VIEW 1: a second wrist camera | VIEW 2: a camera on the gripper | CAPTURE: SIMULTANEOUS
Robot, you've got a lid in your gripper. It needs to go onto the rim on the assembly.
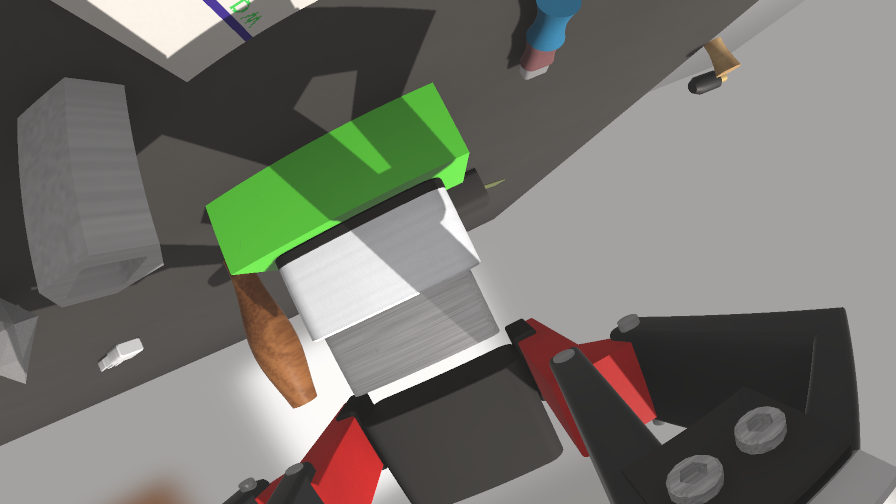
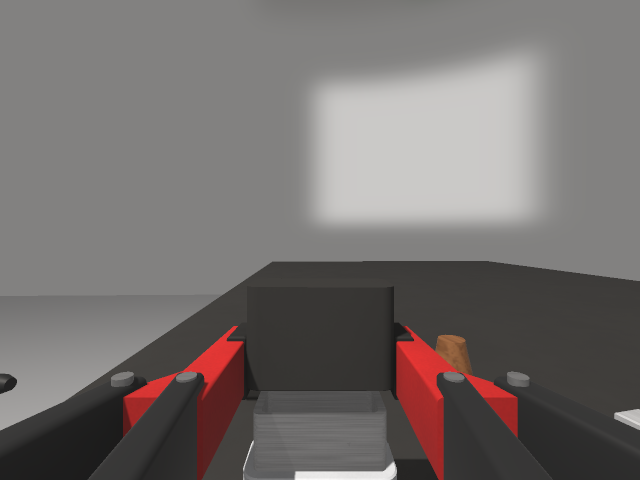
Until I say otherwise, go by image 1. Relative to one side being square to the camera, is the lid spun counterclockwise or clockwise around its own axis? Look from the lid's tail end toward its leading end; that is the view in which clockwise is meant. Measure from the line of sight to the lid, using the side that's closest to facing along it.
counterclockwise
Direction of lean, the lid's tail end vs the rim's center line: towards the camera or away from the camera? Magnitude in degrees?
0.0 degrees
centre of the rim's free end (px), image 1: (426, 359)
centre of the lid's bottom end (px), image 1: (439, 384)
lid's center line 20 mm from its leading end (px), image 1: (467, 437)
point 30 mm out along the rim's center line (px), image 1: (469, 439)
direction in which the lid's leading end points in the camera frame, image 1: [-0.43, -0.90, 0.00]
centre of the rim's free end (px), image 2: (319, 400)
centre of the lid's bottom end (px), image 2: (320, 376)
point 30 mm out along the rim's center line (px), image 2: (320, 319)
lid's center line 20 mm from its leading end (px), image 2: (320, 322)
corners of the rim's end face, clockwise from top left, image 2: (261, 388), (378, 388), (388, 414), (251, 414)
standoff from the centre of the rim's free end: 0.0090 m
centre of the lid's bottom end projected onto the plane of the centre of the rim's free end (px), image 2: (320, 400)
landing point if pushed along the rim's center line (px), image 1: (426, 359)
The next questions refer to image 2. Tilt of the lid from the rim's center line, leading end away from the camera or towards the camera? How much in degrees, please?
0.0 degrees
